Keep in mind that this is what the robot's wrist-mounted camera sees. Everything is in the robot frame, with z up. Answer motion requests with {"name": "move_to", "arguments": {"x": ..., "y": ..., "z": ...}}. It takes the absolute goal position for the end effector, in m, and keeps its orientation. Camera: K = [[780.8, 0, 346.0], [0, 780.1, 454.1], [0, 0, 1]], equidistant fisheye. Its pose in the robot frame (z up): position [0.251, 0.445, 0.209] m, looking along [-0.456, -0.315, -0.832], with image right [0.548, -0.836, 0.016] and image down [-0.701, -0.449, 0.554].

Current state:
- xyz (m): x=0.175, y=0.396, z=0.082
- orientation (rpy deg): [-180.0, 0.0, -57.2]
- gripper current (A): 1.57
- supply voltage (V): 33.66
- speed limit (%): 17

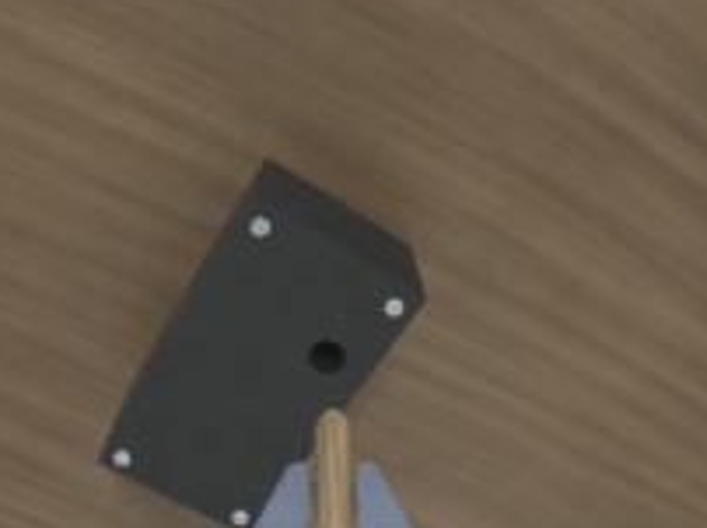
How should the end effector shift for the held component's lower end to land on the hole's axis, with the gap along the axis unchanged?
{"name": "move_to", "arguments": {"x": 0.179, "y": 0.400, "z": 0.082}}
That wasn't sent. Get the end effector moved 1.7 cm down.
{"name": "move_to", "arguments": {"x": 0.175, "y": 0.396, "z": 0.065}}
